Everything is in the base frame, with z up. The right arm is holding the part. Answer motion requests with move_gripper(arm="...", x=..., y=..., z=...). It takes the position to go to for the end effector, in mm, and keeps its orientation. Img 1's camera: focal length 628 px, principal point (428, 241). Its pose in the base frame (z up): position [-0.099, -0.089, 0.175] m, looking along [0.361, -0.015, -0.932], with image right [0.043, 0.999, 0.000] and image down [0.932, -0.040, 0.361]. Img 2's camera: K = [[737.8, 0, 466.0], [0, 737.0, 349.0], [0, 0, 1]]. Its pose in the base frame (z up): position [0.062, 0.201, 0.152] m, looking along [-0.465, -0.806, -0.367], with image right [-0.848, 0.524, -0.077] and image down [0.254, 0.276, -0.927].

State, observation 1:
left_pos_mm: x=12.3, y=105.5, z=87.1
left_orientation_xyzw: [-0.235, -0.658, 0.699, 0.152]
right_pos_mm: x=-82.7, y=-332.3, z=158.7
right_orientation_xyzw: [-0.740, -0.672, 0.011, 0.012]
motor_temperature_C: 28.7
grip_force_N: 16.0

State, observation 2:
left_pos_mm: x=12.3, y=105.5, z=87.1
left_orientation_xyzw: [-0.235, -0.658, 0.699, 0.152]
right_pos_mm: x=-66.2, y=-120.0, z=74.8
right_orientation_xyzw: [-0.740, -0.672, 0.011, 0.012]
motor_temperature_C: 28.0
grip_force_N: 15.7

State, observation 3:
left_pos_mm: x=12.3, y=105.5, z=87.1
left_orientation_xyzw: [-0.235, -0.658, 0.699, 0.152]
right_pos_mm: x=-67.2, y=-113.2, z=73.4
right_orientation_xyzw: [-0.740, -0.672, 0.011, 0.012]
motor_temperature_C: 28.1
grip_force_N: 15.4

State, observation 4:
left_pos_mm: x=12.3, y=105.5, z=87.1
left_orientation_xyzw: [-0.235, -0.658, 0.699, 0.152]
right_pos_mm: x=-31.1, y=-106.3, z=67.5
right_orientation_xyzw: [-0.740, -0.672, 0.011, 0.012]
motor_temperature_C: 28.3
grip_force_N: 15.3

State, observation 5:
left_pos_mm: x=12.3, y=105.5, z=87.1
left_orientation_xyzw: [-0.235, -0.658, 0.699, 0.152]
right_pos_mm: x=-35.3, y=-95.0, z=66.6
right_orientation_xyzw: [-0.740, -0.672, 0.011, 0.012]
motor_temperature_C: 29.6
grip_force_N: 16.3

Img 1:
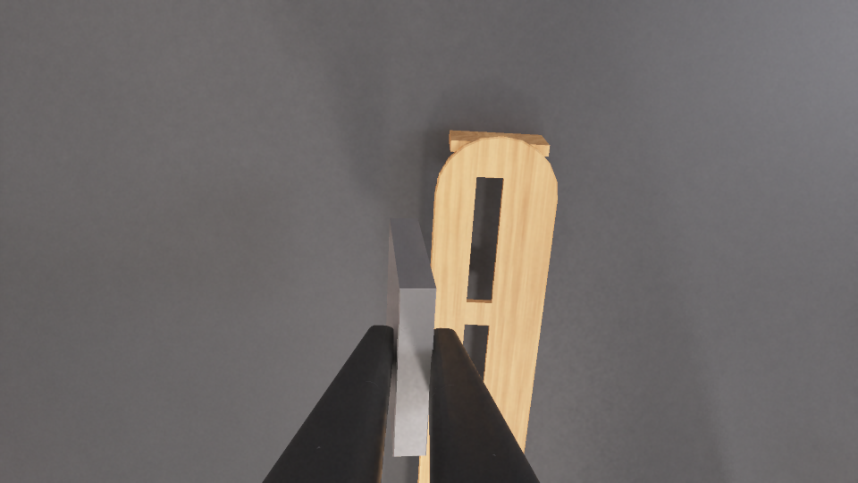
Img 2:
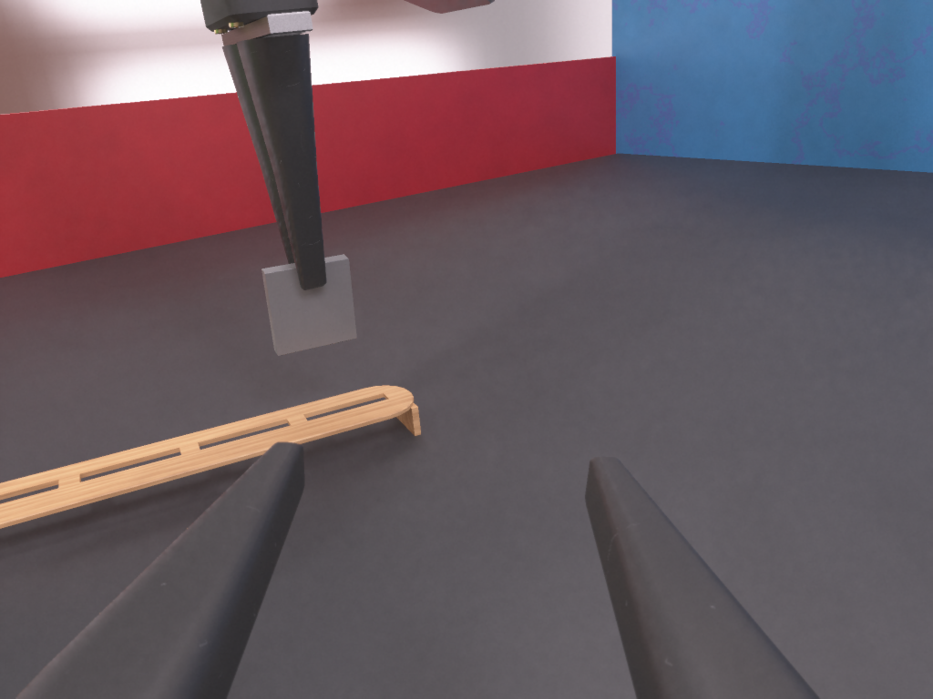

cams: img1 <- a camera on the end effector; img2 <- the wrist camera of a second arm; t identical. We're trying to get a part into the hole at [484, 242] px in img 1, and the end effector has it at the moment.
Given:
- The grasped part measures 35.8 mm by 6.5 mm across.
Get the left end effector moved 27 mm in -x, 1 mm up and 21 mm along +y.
move_gripper(arm="left", x=-14.7, y=126.5, z=88.1)

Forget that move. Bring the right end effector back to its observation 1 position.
move_gripper(arm="right", x=-82.7, y=-332.3, z=158.7)
